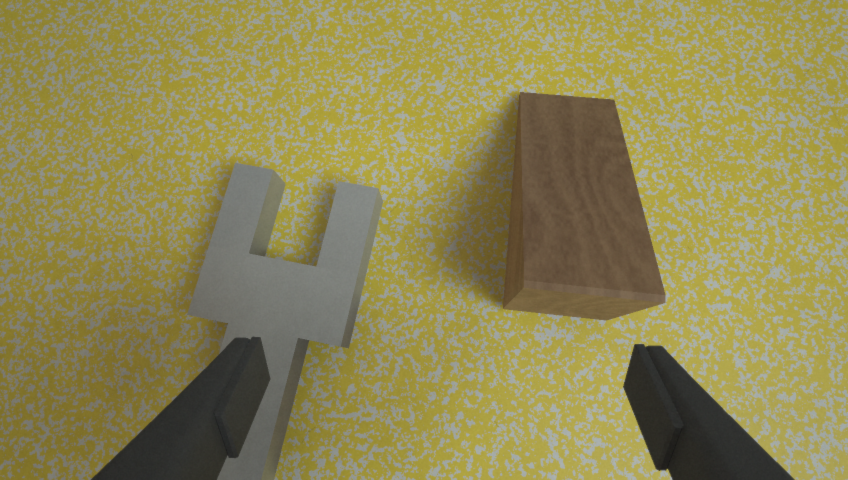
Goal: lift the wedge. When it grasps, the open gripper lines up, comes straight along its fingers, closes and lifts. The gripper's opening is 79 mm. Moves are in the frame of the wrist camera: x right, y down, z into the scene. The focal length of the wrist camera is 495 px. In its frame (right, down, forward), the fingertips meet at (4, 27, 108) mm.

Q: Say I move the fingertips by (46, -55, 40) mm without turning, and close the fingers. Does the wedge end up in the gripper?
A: No

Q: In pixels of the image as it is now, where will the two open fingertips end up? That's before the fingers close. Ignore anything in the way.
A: (459, 143) and (727, 143)

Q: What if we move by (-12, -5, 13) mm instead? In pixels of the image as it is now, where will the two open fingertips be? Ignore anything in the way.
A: (233, 326) and (555, 332)

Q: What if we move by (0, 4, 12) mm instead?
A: (281, 362) and (606, 369)
